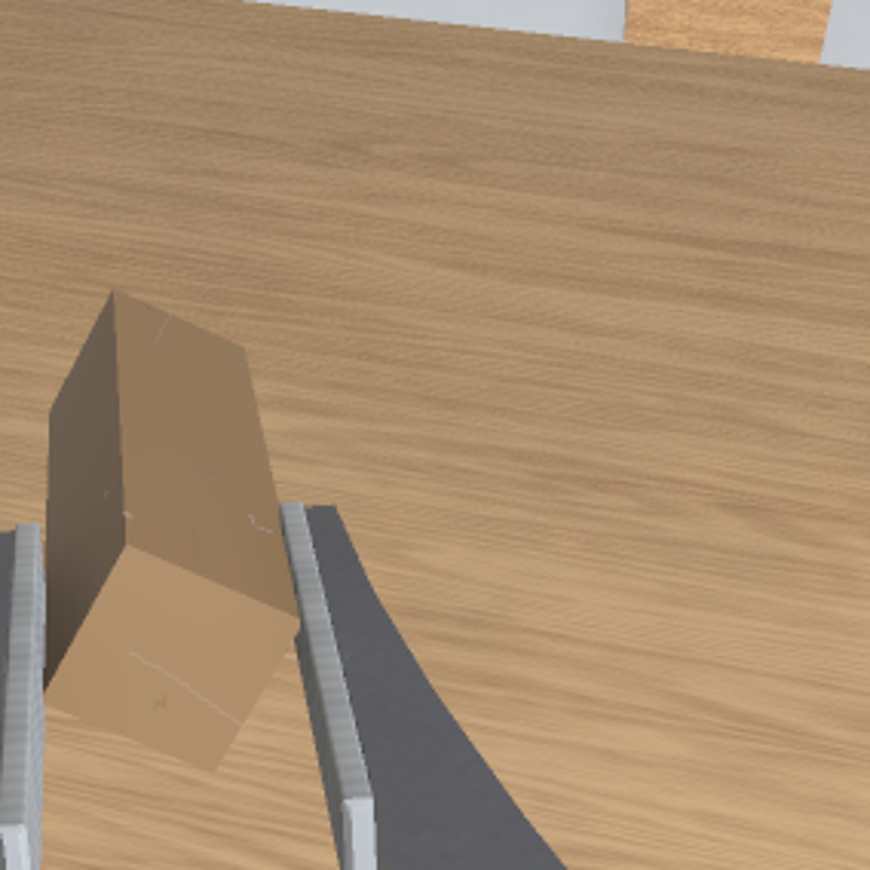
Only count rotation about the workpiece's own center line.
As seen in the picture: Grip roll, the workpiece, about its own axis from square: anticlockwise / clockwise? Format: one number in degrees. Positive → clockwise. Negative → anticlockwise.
+31
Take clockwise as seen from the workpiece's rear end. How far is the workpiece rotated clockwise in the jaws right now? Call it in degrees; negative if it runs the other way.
+31
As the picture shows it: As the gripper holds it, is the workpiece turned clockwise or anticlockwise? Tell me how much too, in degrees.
31 deg clockwise
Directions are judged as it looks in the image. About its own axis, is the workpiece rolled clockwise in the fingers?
Yes
